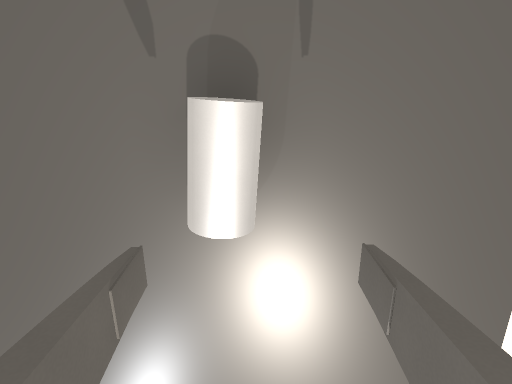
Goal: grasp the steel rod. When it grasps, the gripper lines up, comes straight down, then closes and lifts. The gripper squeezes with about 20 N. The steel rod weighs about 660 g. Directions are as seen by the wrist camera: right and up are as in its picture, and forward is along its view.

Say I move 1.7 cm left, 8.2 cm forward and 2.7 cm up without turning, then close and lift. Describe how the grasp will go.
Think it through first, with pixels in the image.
Open fingertips: (164, 188) and (287, 187)
Their height above the table: 1.0 cm
Way in: clear.
The fingers overlap it by 2.9 cm from their tips.
Width at the pads: 3.9 cm
Once gripped, the pads press on it head-on.
Weight: about 660 g
Center of mass: (223, 165), 1.6 cm horizontally from the middle of where it's gripped
The pads can hold that.
Answer: It's held firmly, and lifts cleanly.
